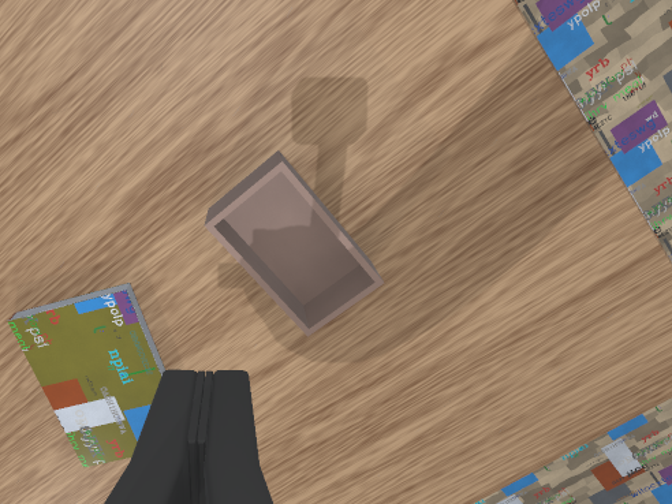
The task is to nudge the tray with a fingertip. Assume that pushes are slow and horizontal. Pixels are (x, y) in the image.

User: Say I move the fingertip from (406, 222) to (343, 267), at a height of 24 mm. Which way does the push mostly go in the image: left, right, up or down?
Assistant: left

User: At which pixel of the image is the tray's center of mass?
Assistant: (292, 242)

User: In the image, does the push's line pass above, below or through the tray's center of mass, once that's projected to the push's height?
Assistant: Below it

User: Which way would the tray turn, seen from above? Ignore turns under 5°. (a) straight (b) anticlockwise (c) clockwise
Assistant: c
